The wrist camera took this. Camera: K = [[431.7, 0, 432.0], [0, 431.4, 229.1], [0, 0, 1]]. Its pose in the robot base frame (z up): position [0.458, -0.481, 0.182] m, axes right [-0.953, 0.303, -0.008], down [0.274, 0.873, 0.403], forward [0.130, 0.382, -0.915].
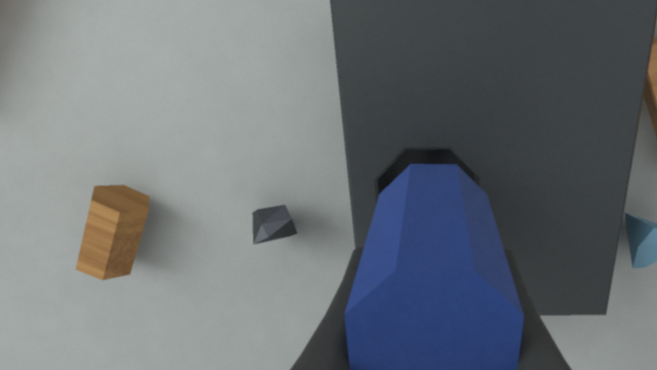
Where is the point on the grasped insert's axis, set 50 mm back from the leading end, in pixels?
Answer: (433, 305)
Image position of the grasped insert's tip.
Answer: (433, 214)
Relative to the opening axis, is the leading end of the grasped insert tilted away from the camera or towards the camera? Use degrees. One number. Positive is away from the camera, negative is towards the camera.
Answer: -3
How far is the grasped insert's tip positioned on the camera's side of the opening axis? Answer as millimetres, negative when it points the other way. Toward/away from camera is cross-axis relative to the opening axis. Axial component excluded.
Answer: 0
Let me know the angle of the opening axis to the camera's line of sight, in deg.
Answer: 20 deg
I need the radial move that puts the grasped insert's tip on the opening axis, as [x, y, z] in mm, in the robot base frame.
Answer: [1.6, -0.5, 0.0]
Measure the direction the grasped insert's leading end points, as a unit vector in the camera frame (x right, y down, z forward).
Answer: [0.00, -0.45, 0.89]
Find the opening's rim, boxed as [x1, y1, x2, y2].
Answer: [377, 149, 479, 245]
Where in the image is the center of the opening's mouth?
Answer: (428, 199)
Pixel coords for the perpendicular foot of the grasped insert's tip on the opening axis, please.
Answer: (428, 214)
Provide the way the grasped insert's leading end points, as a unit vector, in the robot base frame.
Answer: [-0.01, -0.05, -1.00]
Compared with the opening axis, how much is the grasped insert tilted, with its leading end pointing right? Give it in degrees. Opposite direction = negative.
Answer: -1
